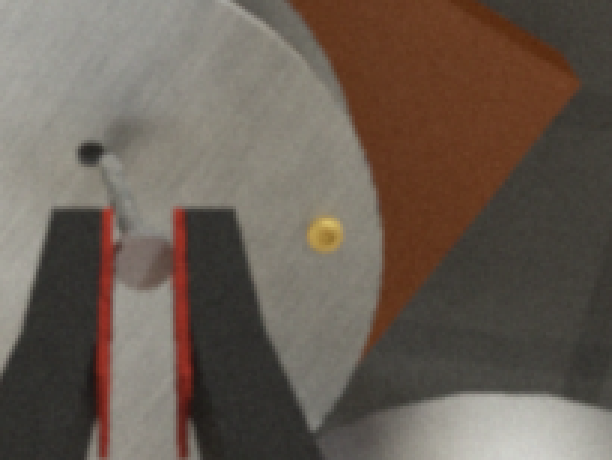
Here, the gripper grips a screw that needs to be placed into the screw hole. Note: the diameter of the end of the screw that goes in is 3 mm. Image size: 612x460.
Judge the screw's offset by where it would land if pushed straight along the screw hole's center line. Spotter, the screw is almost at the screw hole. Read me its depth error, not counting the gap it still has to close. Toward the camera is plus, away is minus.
-1 mm

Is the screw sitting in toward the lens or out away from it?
out

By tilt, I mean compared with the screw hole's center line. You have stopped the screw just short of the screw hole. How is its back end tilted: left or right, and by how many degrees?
Right, 8°

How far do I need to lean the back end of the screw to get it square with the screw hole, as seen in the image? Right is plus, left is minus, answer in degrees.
-8°

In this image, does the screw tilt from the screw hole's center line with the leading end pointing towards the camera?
No

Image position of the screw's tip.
(108, 164)

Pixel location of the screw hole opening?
(90, 154)

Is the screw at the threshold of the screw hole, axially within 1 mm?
Yes

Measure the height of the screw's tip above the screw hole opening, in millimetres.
1 mm

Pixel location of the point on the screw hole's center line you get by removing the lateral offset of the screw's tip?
(90, 157)

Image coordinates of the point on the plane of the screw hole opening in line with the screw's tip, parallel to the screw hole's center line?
(108, 161)
